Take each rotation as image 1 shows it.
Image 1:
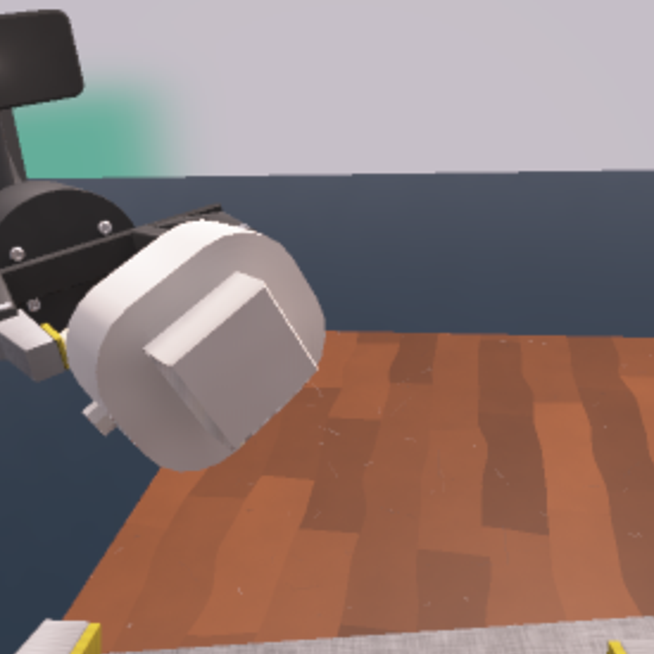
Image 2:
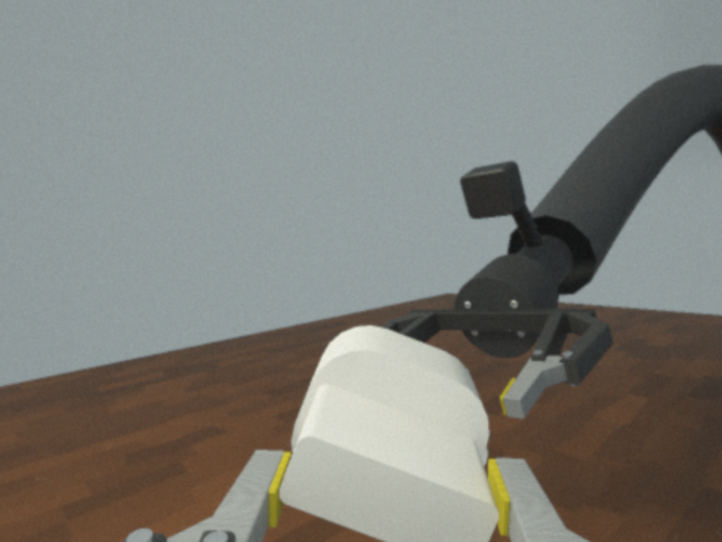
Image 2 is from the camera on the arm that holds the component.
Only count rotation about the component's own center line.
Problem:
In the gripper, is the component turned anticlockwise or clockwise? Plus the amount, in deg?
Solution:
20° anticlockwise
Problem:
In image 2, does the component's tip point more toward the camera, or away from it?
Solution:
away
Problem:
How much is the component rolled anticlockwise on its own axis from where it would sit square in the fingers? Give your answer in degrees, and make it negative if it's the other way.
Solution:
+20
